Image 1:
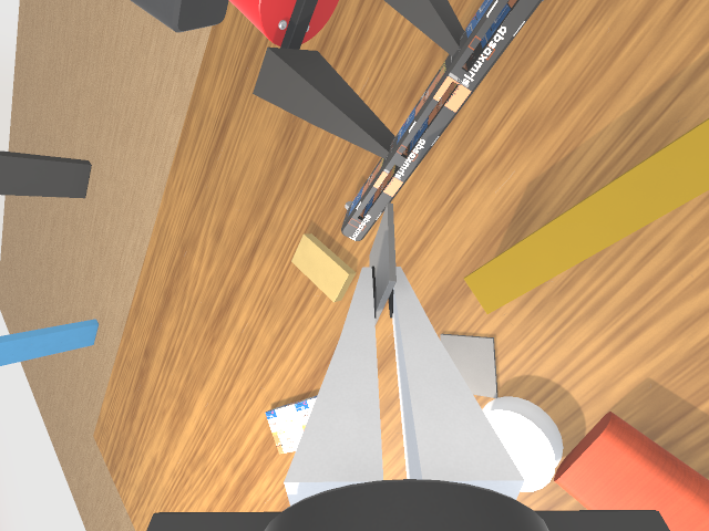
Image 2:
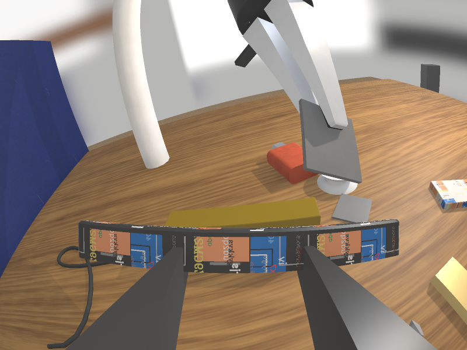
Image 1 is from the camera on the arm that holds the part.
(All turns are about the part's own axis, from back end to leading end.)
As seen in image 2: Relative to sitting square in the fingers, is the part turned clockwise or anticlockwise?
anticlockwise

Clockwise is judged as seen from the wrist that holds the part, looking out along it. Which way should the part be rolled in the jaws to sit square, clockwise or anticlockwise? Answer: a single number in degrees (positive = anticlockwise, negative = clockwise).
12

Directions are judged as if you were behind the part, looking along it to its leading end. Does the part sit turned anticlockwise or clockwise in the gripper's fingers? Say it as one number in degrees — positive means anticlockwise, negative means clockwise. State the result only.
-12

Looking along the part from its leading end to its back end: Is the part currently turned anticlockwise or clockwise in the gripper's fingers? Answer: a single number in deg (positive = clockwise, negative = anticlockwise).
-12

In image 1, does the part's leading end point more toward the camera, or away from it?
away
